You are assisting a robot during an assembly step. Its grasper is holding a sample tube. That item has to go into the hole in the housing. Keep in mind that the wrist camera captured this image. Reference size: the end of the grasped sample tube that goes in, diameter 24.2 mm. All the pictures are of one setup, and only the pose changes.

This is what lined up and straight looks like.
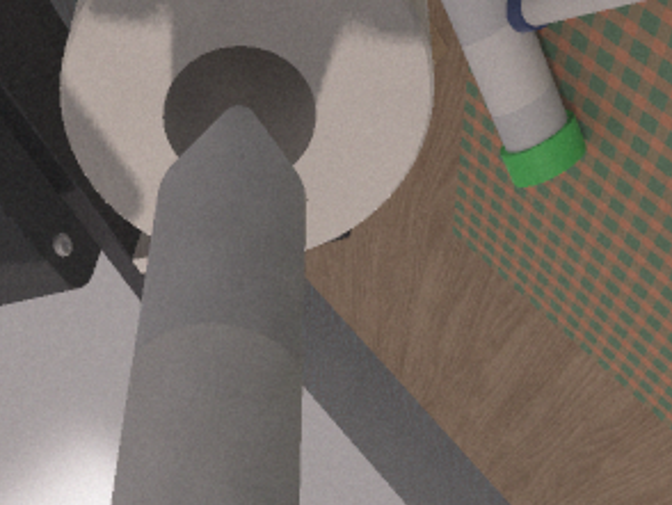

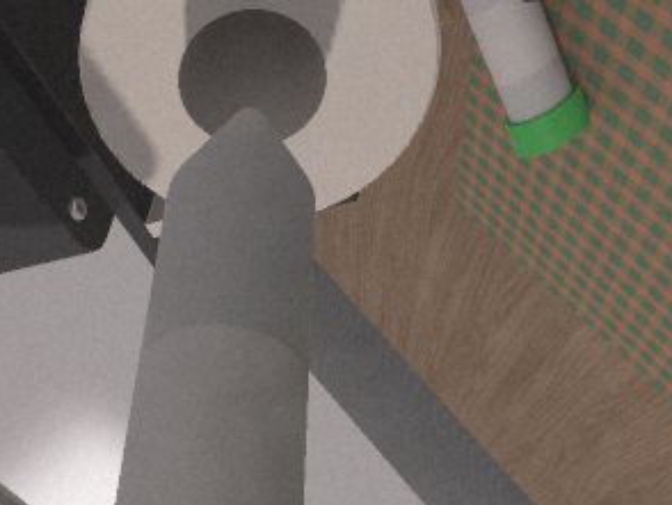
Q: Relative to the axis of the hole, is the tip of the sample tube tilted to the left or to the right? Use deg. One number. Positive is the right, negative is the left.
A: 1

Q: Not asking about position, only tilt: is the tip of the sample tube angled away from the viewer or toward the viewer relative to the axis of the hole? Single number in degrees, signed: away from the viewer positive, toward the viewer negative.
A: 1

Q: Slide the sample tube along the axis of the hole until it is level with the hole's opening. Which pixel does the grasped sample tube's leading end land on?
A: (252, 83)

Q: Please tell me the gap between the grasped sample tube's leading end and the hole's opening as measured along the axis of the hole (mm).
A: 11
